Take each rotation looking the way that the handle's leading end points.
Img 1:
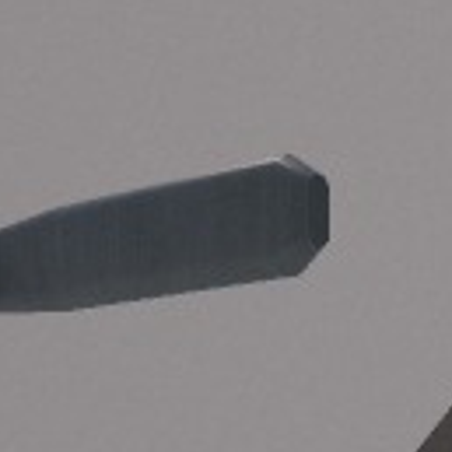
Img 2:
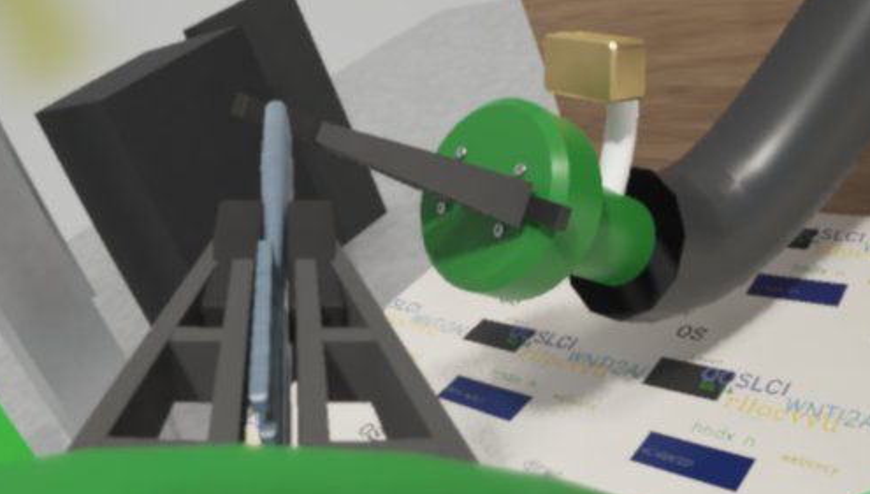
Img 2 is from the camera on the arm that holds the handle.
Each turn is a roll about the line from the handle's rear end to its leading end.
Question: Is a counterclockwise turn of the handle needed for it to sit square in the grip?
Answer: no

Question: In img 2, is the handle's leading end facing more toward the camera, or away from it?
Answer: away

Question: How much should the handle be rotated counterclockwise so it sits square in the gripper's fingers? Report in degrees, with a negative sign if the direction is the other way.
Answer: -9
